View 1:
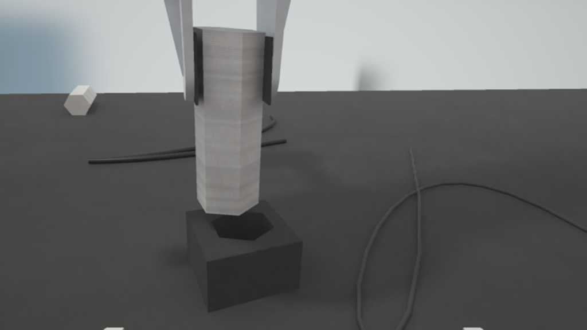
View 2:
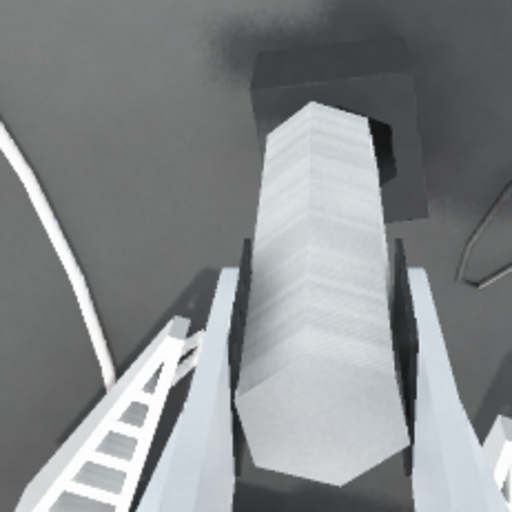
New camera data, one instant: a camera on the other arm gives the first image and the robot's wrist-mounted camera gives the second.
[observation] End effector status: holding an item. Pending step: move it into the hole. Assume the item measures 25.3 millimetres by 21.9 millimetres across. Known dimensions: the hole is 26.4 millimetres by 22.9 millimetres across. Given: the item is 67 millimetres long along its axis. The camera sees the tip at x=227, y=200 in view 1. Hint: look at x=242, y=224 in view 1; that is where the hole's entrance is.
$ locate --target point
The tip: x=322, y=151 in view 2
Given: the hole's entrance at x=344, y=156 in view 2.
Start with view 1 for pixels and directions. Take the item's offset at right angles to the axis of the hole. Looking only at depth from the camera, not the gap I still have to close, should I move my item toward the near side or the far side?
Toward the near side.

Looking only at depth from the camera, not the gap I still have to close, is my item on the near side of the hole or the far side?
It's on the far side.

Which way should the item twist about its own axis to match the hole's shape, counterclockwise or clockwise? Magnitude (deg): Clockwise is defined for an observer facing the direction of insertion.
Clockwise, 3 degrees

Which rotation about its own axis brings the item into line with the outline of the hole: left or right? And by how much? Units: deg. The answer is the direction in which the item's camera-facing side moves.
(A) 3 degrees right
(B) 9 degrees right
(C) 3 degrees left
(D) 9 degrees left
C

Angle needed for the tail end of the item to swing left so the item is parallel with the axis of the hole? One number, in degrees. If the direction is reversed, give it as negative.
1

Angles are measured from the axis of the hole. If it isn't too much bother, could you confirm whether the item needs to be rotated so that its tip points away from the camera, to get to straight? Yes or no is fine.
No

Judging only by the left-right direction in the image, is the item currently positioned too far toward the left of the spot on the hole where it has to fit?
Yes

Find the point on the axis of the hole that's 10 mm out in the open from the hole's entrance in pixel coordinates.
x=242, y=202

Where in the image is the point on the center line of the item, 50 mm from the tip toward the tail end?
x=228, y=78

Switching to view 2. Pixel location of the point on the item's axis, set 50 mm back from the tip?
x=323, y=328

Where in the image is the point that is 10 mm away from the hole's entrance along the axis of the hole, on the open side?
x=346, y=179

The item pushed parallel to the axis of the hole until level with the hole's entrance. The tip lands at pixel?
x=322, y=132

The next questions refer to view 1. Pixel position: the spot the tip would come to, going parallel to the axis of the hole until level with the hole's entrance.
x=227, y=218
